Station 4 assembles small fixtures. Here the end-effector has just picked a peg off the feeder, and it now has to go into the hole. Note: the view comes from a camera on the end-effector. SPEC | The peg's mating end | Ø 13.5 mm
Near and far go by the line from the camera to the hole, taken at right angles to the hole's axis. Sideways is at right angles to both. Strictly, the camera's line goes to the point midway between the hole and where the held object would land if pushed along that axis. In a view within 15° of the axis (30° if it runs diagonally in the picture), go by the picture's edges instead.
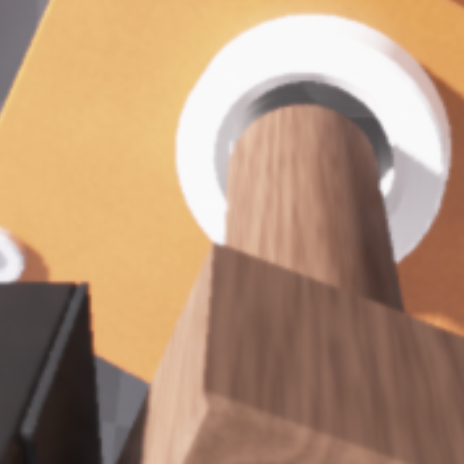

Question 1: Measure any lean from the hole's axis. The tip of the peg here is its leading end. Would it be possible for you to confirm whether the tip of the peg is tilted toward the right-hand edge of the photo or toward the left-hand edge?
It is tilted toward the left-hand edge.
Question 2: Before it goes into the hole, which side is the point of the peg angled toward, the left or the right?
It's angled toward the left.
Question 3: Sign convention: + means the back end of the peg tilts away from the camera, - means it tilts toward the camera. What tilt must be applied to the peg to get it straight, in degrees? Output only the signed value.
+6
